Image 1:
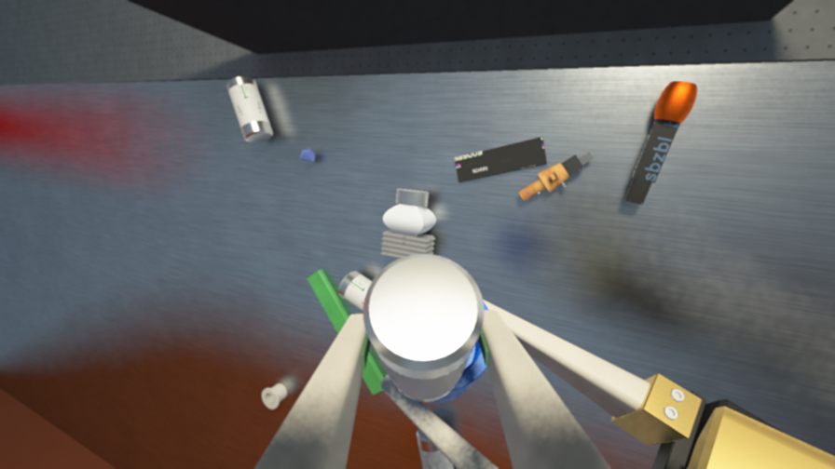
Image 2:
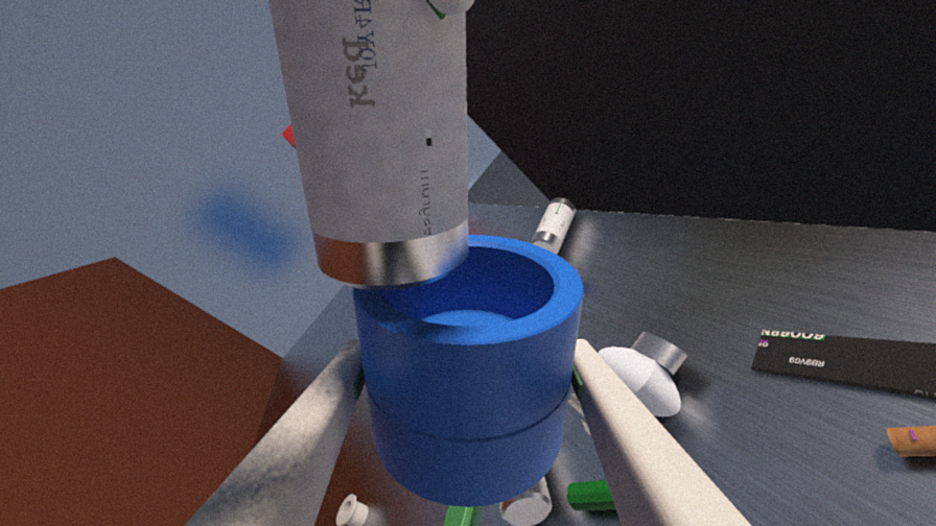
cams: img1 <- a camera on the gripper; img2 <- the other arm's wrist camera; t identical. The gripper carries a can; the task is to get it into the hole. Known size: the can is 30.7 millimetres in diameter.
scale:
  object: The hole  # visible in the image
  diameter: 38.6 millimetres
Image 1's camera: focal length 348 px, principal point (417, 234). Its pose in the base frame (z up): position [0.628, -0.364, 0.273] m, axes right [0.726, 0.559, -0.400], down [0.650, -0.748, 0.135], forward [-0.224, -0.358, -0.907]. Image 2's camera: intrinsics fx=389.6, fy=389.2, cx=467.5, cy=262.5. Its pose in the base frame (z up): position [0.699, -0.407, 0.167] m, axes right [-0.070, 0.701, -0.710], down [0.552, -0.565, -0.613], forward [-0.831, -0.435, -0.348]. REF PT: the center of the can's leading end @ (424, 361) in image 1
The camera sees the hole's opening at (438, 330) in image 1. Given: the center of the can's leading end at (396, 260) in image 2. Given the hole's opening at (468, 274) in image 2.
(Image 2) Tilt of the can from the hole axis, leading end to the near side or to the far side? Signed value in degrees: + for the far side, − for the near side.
-1
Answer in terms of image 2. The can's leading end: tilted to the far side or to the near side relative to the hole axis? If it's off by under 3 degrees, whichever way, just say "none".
none
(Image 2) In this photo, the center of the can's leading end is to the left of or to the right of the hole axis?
Left
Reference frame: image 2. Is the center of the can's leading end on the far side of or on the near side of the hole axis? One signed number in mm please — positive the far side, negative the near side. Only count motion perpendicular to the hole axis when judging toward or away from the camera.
-2.4
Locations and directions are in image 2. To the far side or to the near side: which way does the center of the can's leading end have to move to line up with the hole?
Far side
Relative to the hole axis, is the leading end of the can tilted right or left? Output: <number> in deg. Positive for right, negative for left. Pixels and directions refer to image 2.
1
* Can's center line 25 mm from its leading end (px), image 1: (424, 345)
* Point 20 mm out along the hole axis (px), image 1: (441, 315)
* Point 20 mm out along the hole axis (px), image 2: (467, 187)
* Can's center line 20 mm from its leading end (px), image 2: (386, 164)
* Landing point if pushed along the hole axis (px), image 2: (398, 282)
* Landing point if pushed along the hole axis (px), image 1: (424, 363)
